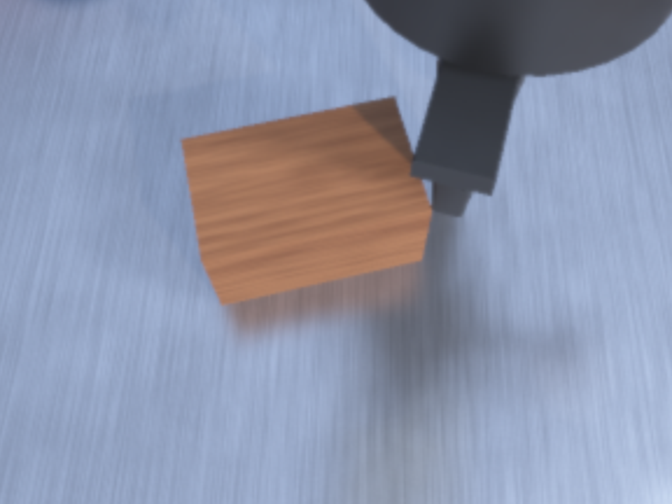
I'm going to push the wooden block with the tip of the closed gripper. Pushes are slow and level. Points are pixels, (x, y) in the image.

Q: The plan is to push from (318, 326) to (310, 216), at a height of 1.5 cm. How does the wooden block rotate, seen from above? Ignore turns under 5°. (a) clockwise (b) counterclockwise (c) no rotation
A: c
